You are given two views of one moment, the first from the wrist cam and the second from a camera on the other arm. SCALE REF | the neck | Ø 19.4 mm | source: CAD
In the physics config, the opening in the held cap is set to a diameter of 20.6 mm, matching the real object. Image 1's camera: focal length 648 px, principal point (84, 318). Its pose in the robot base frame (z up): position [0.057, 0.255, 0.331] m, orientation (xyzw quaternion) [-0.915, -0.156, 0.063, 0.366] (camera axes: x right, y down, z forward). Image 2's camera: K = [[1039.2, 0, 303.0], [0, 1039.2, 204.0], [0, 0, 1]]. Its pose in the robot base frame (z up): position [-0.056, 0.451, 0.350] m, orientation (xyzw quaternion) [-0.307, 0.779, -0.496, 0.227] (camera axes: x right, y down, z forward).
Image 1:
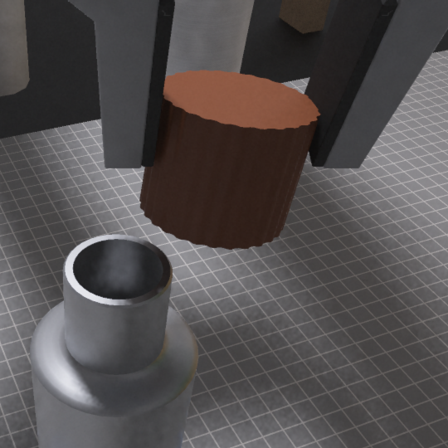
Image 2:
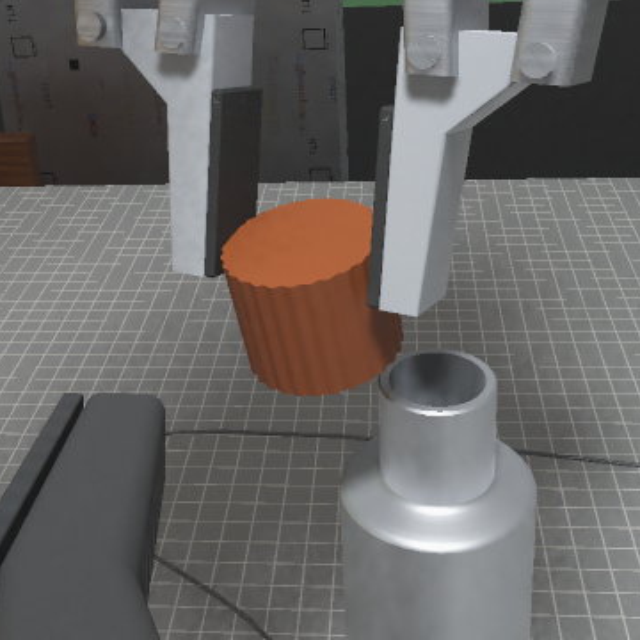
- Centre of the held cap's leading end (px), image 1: (210, 210)
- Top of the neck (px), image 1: (117, 267)
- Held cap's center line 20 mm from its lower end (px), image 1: (238, 98)
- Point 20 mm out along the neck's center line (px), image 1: (122, 171)
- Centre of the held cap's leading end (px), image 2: (325, 344)
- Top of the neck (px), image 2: (437, 378)
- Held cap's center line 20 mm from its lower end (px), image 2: (301, 241)
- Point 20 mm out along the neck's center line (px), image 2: (437, 270)
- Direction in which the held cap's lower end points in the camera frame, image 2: [0.19, 0.86, 0.47]
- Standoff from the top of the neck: 0.70 cm
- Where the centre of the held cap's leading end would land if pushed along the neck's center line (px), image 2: (327, 381)
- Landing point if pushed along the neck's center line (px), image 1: (205, 241)
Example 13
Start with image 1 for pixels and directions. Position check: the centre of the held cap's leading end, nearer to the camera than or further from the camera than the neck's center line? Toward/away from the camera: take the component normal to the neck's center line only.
Further
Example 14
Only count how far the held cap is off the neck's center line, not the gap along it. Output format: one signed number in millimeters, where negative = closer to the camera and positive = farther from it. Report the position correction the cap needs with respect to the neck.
-9.7
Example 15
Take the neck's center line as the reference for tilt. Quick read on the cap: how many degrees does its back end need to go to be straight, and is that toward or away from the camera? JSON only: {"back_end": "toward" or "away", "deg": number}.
{"back_end": "toward", "deg": 9}
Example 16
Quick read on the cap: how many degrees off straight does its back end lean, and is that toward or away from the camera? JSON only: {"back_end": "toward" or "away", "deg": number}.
{"back_end": "away", "deg": 9}
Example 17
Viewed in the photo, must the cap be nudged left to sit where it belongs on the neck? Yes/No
Yes
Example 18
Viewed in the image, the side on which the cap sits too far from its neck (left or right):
Right
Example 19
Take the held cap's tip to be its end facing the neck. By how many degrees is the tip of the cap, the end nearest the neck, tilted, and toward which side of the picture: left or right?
4° to the left
